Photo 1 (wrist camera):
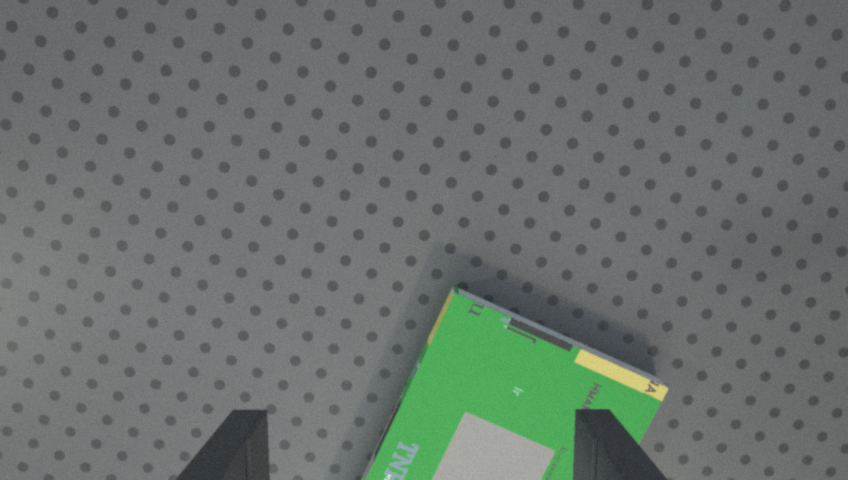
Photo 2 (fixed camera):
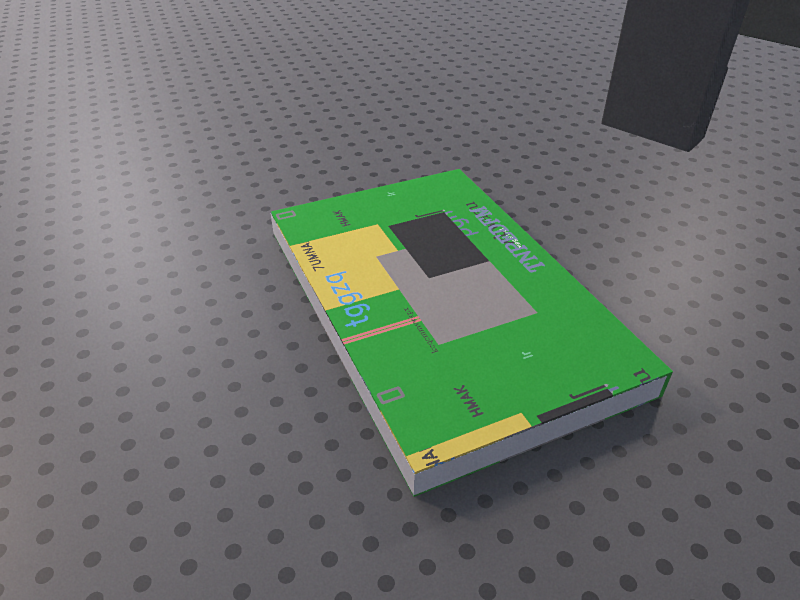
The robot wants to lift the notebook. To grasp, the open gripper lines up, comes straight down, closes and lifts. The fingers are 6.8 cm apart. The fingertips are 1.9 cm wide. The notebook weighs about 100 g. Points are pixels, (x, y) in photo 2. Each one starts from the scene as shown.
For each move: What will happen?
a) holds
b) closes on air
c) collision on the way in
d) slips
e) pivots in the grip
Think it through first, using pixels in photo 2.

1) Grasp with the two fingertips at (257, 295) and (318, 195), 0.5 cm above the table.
Way in: clear.
The fingers overlap it by 0.7 cm from their tips.
They meet a corner or a slope.
That's too steep for friction to hold.
Answer: d

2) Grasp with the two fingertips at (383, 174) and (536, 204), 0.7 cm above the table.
Way in: clear.
The fingers overlap it by 0.4 cm from their tips.
They meet a corner or a slope.
That's too steep for friction to hold.
Answer: d
